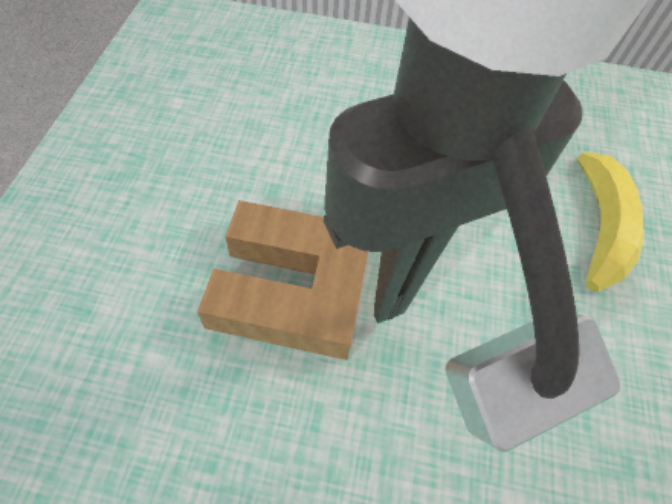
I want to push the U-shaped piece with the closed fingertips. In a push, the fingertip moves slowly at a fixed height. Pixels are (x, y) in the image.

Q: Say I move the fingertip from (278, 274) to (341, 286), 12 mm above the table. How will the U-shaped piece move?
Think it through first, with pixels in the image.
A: In the image, it goes mostly right.
The center of mass is at (295, 277).
The push's line passes through the center of mass.
Pushing right, through the center of mass, slides it with almost no turn.
Answer: It slides along with almost no turn.
